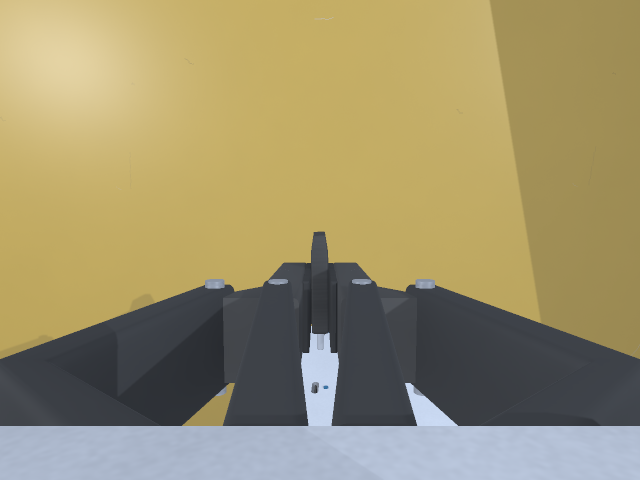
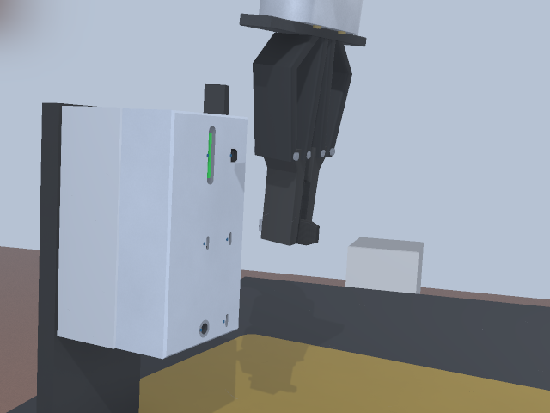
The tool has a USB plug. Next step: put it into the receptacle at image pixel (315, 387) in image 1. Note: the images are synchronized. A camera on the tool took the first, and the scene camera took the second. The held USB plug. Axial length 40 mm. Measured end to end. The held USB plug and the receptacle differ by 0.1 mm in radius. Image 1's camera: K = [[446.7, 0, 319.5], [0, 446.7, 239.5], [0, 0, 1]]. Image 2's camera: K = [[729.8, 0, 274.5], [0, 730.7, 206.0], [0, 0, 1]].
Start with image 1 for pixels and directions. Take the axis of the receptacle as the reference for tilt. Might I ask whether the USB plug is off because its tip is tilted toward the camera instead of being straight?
Yes
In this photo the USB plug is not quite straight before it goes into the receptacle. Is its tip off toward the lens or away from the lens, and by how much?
Toward the lens, 3°
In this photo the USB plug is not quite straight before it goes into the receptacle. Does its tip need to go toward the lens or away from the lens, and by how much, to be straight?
Away from the lens, 3°
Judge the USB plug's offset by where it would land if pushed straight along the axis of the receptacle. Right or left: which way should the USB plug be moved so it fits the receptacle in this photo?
left
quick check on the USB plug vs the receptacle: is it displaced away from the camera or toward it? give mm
toward the camera, 12 mm
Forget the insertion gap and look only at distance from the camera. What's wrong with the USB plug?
Too close to the camera.
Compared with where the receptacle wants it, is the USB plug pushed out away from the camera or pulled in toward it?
Pulled in
